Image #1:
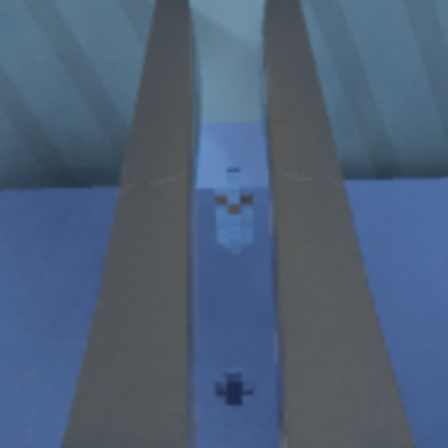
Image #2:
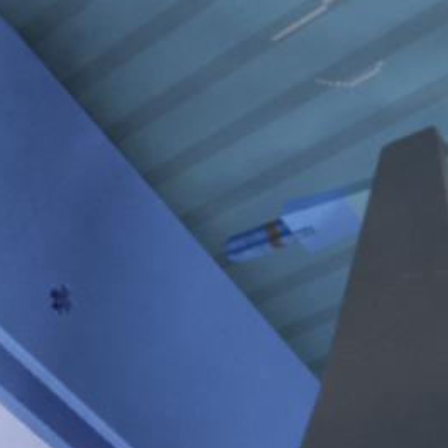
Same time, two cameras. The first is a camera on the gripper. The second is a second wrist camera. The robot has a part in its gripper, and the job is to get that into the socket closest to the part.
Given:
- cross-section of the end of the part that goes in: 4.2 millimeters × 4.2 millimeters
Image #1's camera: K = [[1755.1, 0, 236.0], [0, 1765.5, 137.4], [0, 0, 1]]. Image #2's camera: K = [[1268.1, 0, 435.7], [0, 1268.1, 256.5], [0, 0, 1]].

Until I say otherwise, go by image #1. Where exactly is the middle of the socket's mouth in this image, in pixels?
(234, 387)
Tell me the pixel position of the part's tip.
(235, 244)
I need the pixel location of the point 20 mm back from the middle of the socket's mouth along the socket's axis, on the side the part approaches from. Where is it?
(232, 319)
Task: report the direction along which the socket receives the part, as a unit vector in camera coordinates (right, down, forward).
[0.01, 0.54, 0.84]
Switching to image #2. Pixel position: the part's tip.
(229, 251)
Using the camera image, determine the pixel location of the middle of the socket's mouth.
(62, 298)
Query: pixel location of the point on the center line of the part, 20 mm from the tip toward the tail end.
(342, 210)
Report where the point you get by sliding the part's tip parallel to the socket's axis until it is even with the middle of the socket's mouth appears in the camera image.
(73, 283)
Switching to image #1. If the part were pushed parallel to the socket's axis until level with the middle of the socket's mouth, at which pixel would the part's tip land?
(239, 361)
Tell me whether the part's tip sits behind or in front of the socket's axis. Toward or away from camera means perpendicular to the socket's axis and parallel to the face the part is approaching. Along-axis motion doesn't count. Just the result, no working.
Behind
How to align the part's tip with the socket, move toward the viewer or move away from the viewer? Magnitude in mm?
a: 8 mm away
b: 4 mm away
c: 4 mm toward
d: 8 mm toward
c
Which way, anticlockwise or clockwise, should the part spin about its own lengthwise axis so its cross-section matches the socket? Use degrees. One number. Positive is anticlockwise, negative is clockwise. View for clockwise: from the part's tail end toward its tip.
0
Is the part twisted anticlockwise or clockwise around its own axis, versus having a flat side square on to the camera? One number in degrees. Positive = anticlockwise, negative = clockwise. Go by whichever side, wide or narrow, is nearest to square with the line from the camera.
0
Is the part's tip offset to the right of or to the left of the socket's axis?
Right
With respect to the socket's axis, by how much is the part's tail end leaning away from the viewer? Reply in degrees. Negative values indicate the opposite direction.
11
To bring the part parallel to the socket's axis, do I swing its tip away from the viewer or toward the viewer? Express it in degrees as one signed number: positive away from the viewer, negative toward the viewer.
11
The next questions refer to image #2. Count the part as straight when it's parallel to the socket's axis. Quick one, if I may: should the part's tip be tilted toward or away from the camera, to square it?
Away
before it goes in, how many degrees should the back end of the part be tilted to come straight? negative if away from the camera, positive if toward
+8°
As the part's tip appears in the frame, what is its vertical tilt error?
Tip tilted down
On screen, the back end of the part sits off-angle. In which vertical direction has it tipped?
Up
